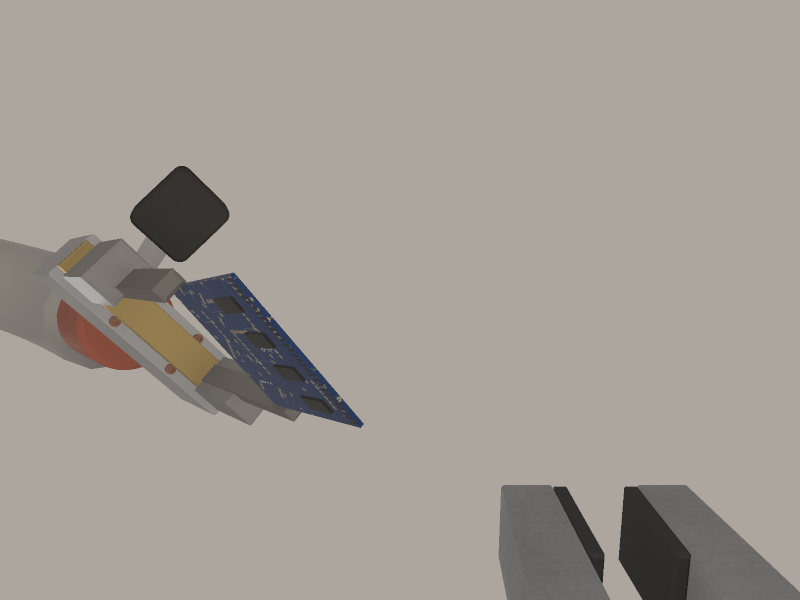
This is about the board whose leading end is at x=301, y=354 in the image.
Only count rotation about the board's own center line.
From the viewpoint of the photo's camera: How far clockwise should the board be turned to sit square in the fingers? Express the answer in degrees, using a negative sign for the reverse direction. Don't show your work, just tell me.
-5
